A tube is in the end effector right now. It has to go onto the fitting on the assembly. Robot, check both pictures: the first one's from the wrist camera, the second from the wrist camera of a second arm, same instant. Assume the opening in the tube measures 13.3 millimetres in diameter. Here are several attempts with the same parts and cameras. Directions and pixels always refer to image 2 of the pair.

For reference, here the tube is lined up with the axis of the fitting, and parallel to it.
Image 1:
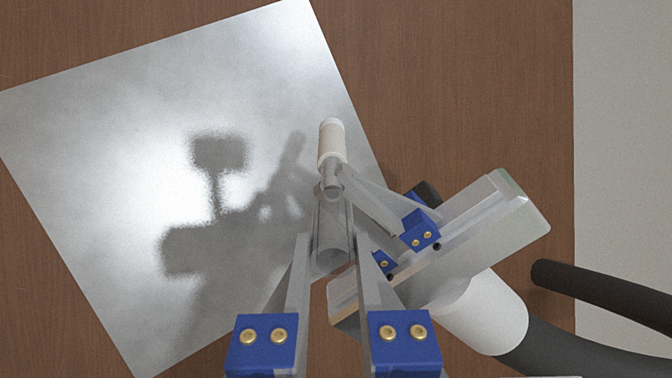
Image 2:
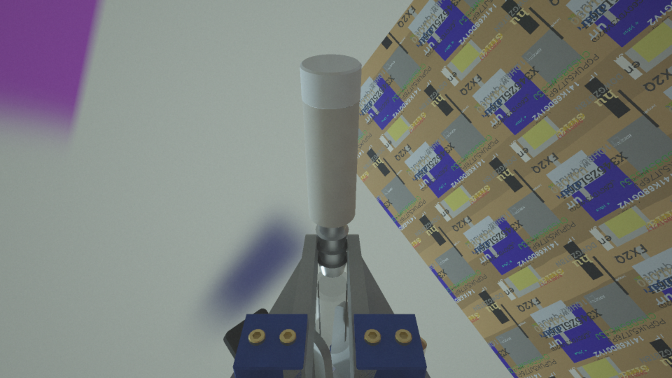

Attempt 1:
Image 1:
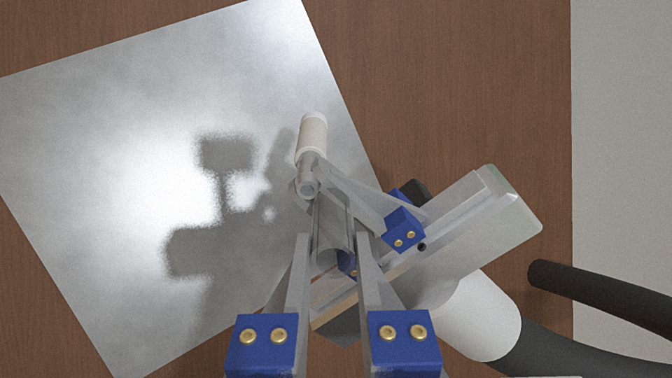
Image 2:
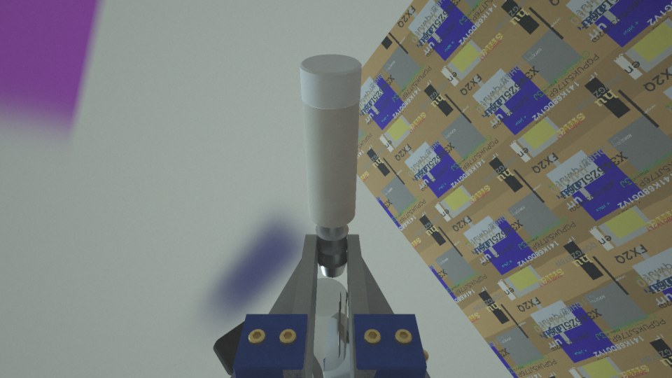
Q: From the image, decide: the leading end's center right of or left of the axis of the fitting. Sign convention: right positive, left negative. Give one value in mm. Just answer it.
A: -3.5

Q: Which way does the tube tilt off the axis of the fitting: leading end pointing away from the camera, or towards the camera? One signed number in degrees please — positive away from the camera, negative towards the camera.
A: 0.0

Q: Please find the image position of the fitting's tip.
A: (332, 268)

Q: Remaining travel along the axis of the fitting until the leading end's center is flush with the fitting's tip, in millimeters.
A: 0.2 mm
